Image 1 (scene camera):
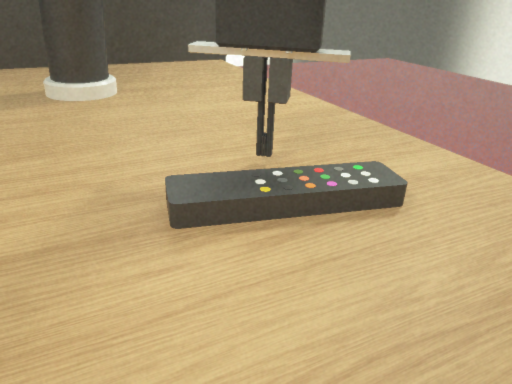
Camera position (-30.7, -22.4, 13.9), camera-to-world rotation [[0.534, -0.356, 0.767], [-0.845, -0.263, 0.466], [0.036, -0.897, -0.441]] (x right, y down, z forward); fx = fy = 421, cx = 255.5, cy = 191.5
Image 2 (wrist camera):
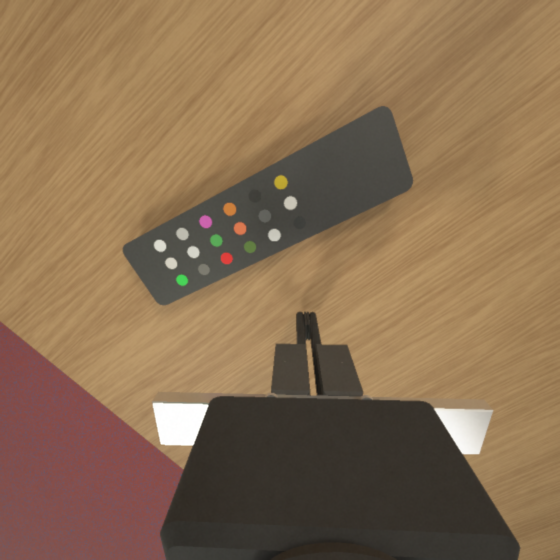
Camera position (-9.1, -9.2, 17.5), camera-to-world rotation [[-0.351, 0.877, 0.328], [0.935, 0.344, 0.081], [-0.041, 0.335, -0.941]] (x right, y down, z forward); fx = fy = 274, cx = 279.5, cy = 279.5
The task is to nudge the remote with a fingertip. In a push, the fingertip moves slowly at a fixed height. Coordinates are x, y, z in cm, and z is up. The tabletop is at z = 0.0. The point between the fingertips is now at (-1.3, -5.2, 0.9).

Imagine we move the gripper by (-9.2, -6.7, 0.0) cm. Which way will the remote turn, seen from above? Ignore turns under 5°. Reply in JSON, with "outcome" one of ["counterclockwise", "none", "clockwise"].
{"outcome": "counterclockwise"}

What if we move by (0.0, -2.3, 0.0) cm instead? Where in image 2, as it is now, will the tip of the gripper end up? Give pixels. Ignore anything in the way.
(274, 308)
